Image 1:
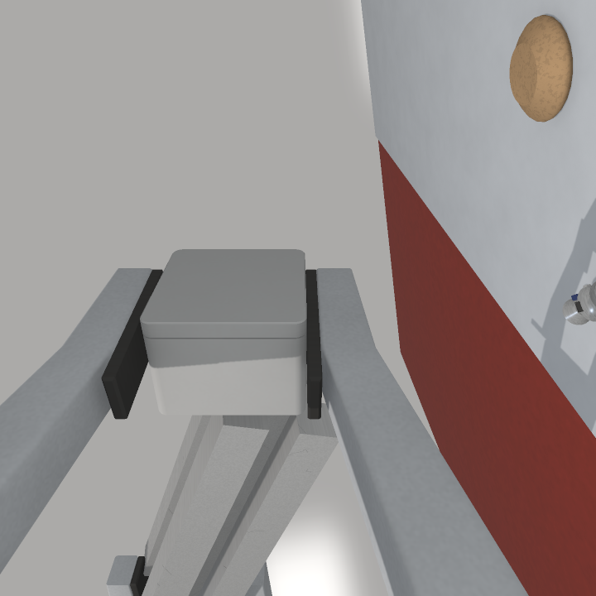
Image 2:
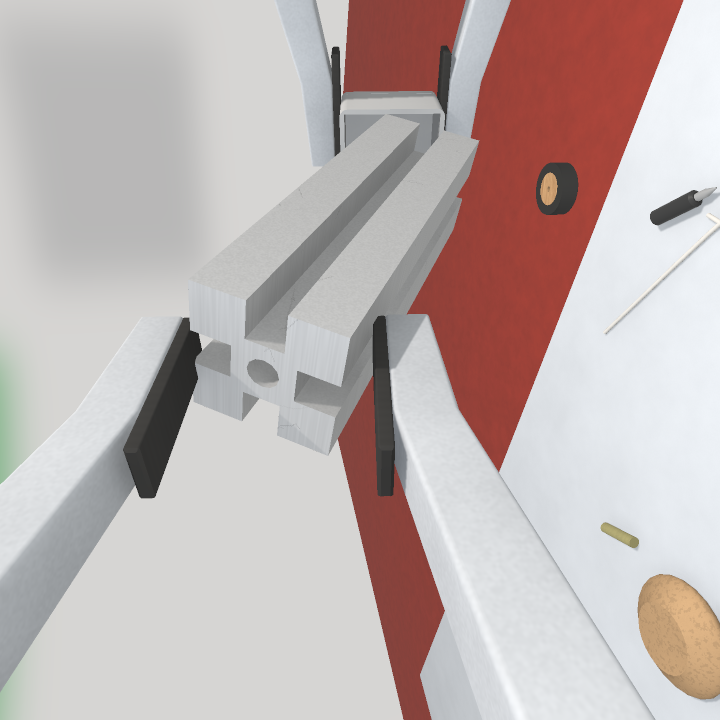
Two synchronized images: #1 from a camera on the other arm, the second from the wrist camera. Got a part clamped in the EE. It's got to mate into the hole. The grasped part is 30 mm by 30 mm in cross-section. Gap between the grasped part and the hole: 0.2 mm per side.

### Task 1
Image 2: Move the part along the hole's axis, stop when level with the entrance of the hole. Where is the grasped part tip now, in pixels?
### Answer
x=419, y=166

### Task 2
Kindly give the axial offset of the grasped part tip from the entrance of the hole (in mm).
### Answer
7.5 mm

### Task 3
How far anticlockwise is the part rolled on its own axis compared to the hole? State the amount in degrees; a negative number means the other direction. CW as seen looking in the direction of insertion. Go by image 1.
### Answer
-10.3

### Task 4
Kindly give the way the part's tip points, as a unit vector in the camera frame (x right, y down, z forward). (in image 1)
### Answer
[0.35, -0.79, -0.50]

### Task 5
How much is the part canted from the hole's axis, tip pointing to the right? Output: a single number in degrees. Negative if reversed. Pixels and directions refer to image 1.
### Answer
20.2

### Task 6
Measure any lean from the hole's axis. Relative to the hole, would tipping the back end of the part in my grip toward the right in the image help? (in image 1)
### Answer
Yes

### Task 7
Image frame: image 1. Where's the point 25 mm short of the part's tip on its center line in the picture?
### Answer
x=248, y=446

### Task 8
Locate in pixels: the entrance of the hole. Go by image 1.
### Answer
x=238, y=366

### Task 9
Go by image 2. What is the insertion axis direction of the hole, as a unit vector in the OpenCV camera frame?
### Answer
[0.00, -0.60, 0.80]

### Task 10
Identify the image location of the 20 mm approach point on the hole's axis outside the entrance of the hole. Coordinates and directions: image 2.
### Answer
x=394, y=184

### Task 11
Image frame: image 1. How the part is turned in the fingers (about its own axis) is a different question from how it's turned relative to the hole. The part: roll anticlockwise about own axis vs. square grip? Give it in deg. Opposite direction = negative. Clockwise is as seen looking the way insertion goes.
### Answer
-10.1

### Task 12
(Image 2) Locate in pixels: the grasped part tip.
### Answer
x=421, y=173

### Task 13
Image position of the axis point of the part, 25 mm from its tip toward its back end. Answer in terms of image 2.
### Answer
x=397, y=203

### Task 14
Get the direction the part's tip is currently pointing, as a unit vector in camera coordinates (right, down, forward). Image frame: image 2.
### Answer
[0.35, -0.58, 0.74]

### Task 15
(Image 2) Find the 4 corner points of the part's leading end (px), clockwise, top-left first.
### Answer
x=386, y=113, x=479, y=140, x=453, y=229, x=369, y=203

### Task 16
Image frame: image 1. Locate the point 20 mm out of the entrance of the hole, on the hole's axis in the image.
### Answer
x=243, y=423

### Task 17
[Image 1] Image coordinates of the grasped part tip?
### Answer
x=276, y=386

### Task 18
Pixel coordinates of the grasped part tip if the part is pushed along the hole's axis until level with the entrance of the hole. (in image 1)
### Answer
x=275, y=363

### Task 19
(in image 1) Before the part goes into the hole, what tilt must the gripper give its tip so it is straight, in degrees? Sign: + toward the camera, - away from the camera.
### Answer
-3.1°

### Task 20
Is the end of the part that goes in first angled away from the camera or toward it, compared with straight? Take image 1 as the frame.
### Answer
toward

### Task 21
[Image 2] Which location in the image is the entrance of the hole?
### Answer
x=391, y=162
